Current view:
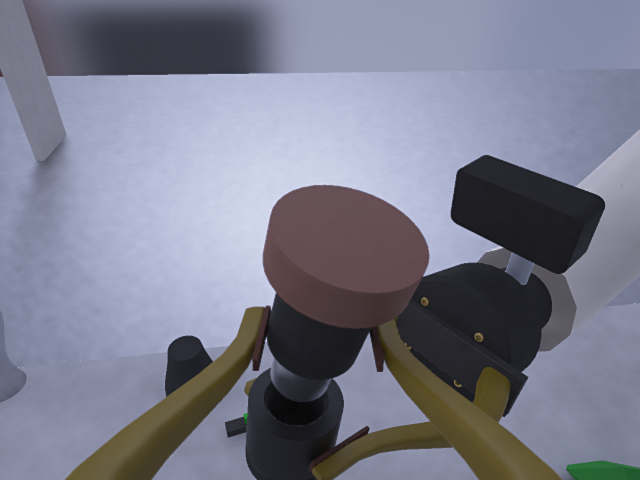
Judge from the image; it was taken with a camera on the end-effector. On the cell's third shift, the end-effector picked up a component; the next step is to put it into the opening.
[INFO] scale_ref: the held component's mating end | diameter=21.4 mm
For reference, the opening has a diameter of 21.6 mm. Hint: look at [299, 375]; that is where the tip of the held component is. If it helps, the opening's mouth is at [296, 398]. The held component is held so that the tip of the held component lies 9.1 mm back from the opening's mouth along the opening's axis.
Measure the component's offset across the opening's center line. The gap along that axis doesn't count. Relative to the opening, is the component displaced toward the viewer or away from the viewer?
Away from the viewer

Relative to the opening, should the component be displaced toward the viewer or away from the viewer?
Toward the viewer

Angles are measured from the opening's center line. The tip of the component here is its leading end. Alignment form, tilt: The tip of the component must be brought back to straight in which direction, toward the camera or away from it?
The tip must be brought back 9.7° toward the camera.

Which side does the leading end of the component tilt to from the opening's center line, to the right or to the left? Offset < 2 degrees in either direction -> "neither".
Left

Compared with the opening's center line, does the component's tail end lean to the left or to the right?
Right
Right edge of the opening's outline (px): [326, 402]
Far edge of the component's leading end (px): [303, 352]
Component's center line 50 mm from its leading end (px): [334, 277]
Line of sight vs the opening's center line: 40.5 degrees
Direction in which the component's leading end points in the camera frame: [-0.23, 0.74, 0.63]
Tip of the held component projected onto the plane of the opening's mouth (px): [297, 393]
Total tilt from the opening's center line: 11.9 degrees
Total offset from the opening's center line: 2.3 mm
